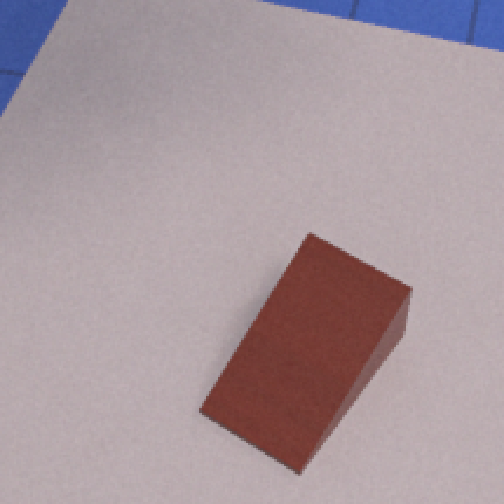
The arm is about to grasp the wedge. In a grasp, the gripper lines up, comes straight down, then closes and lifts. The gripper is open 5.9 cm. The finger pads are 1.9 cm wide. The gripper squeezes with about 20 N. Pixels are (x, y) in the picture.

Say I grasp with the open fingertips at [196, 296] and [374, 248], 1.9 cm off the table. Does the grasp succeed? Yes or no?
No
